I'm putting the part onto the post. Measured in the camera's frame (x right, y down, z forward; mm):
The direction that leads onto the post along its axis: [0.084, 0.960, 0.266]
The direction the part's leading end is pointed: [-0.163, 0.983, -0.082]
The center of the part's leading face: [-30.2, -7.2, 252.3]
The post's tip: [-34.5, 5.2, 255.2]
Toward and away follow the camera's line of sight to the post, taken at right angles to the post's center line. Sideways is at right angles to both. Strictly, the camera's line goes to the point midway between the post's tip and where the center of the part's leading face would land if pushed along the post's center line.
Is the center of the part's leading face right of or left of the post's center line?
right
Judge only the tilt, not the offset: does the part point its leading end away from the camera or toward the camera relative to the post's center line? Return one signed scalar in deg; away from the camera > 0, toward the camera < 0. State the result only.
-18
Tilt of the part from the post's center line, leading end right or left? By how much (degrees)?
left, 17°
